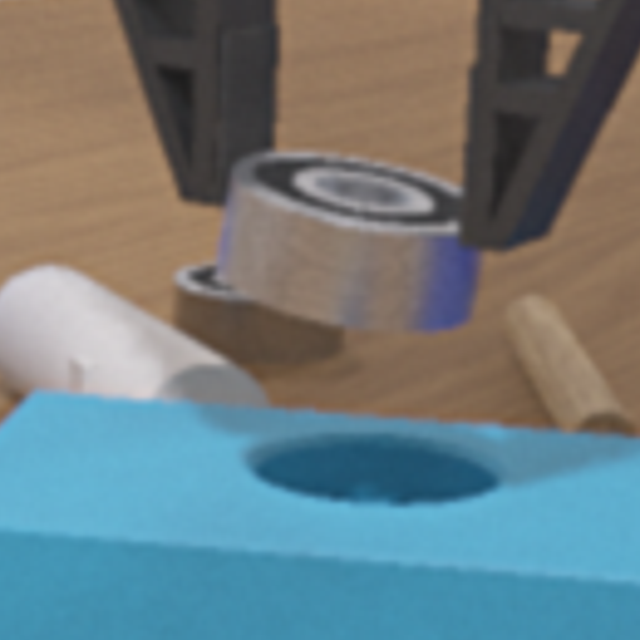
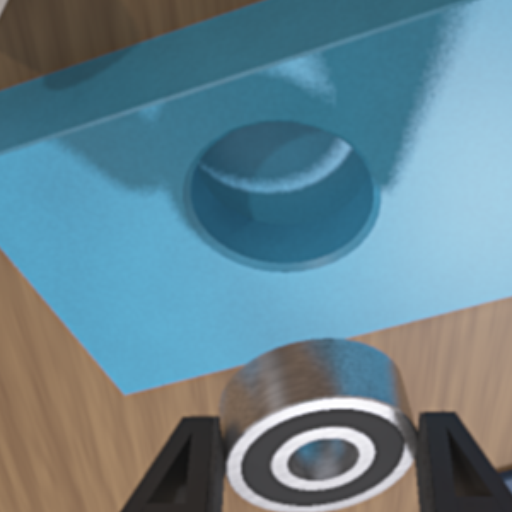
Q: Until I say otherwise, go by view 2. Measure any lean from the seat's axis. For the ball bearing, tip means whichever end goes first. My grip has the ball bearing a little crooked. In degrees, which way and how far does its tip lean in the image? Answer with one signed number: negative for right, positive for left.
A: 9°

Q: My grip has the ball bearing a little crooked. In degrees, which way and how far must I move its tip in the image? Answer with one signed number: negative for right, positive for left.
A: -9°

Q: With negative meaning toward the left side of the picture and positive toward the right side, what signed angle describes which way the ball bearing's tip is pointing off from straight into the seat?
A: -9°

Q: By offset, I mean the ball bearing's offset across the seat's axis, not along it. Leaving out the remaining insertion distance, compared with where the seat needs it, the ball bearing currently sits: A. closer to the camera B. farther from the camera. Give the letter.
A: B

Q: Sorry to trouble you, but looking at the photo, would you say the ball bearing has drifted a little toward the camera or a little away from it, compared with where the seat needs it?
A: away

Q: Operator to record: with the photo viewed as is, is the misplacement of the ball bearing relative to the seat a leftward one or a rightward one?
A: Rightward
